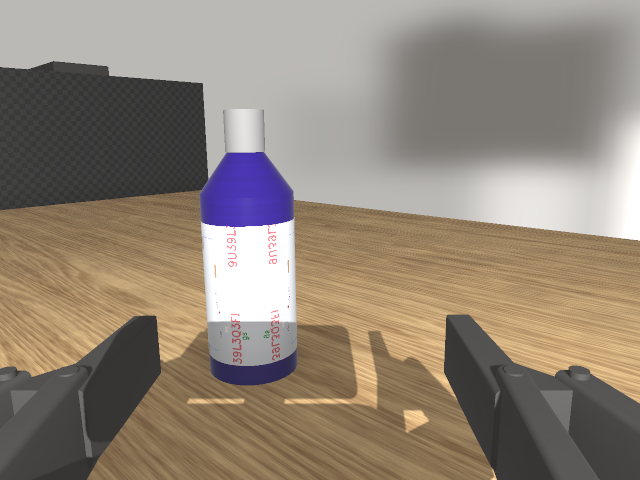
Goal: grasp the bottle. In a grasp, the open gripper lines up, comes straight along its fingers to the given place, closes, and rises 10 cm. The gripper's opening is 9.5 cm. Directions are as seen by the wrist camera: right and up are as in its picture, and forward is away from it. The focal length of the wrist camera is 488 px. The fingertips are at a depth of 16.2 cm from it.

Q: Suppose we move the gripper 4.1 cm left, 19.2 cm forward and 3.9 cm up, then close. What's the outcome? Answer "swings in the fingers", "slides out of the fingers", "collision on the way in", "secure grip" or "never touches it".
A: secure grip

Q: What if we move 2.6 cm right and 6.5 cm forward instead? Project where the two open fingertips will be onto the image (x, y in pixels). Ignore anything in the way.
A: [261, 315] and [466, 314]

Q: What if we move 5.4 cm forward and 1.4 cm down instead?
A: [199, 349] and [413, 349]
